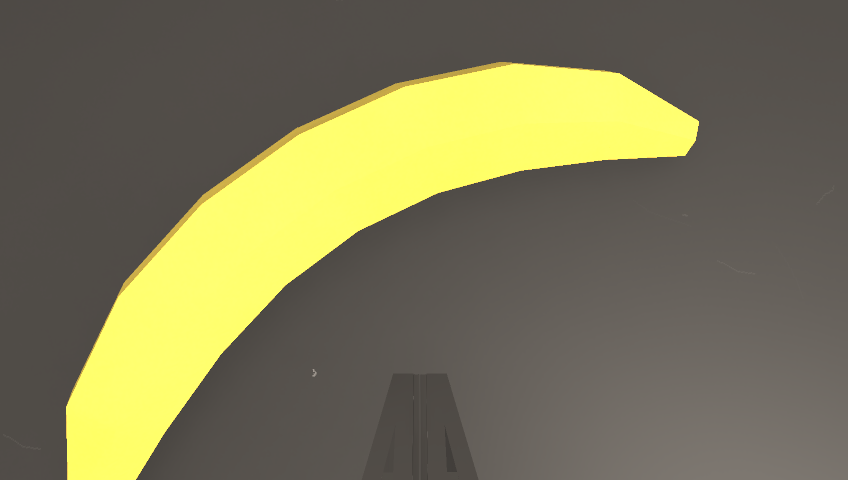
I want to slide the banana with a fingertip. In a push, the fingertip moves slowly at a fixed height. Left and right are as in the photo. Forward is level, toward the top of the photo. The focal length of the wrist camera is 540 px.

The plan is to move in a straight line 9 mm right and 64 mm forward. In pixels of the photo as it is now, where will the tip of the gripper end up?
[459, 98]

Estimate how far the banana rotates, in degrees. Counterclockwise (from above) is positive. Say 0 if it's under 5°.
17

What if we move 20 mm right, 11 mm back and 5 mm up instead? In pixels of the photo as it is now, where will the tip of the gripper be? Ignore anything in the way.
[517, 446]
